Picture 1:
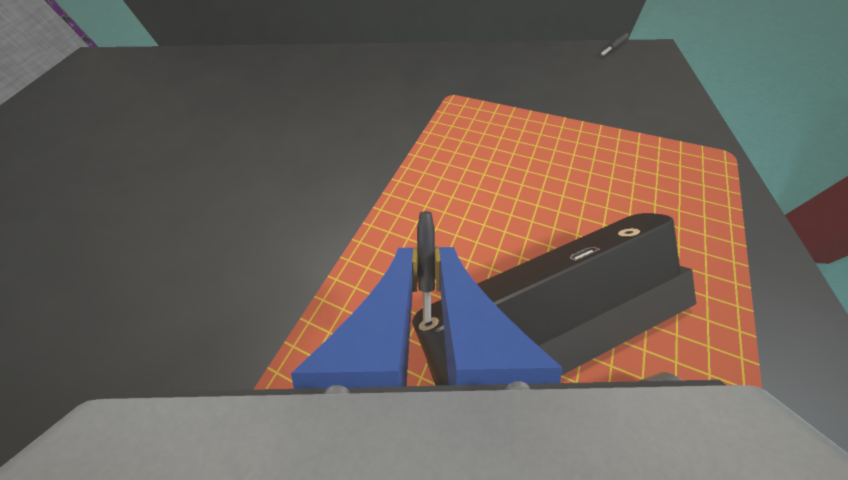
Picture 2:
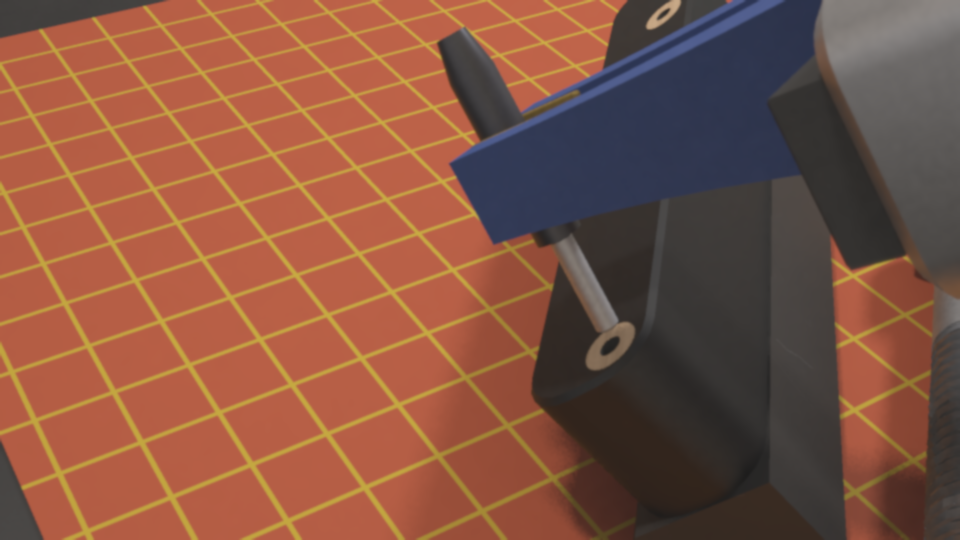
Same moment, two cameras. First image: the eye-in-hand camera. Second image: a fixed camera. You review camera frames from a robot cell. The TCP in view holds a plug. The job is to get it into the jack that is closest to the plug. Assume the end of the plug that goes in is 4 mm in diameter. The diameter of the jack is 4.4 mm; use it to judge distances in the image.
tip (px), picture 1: (427, 320)
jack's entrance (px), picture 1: (428, 323)
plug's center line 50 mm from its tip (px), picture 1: (425, 223)
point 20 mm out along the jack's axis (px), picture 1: (415, 289)
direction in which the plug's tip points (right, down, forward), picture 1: [0.01, 0.95, 0.31]
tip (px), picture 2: (609, 328)
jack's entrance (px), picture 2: (610, 346)
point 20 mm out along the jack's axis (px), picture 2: (533, 268)
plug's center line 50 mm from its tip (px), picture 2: (465, 61)
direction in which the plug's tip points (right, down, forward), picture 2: [0.48, 0.86, 0.19]
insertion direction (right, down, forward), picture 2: [0.66, 0.66, 0.36]
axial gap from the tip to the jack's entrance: 3 mm
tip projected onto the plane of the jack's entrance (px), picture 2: (621, 341)
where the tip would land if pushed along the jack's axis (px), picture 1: (429, 326)
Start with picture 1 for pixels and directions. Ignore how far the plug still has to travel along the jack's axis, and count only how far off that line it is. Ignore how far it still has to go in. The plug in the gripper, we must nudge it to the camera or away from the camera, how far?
Away from the camera, 2 mm.
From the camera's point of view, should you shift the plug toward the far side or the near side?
The far side
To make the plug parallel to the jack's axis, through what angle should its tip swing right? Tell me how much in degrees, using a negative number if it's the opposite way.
17.2
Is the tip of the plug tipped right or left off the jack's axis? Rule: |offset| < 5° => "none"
left
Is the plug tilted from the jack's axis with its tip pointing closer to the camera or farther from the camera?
farther
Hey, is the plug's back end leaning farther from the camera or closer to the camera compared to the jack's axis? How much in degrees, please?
closer, 7.1°
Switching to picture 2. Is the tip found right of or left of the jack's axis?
right
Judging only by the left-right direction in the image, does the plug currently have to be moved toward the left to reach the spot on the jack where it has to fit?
Yes
